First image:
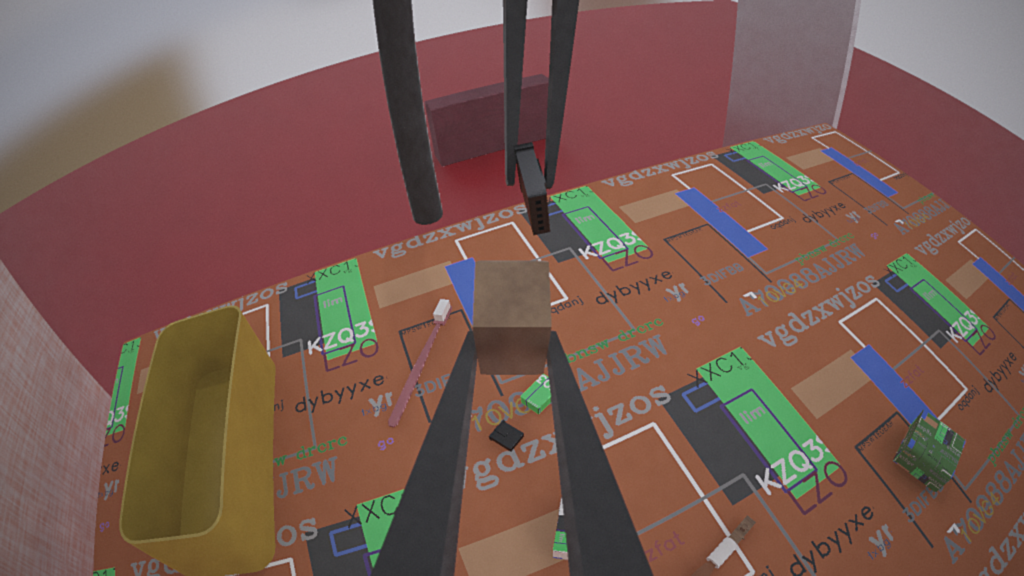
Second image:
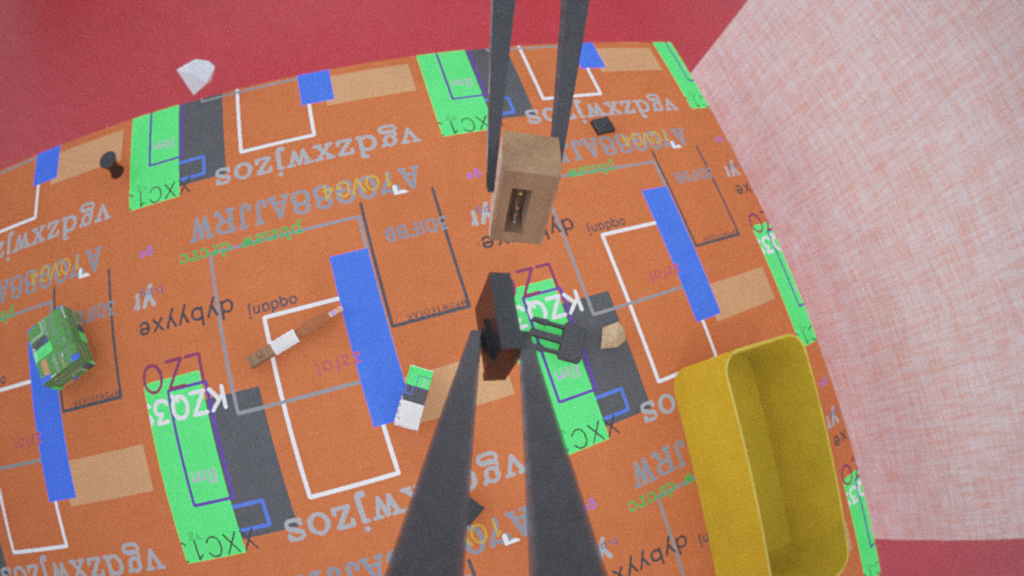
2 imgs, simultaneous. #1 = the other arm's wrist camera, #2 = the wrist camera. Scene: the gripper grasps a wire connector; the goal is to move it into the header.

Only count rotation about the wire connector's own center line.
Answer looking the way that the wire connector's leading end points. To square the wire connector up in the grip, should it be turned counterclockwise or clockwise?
Counterclockwise
